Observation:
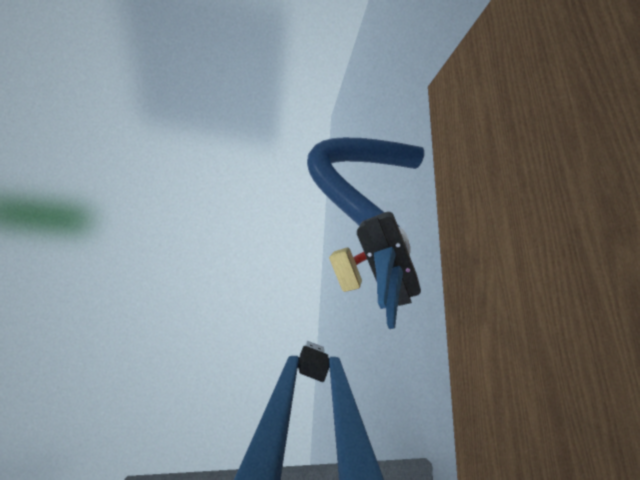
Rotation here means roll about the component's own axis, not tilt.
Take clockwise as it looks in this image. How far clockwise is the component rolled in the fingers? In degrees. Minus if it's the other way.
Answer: 19

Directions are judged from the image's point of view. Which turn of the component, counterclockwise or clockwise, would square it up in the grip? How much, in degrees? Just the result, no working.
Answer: 19° counterclockwise

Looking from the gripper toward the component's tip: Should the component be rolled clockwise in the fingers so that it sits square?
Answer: No
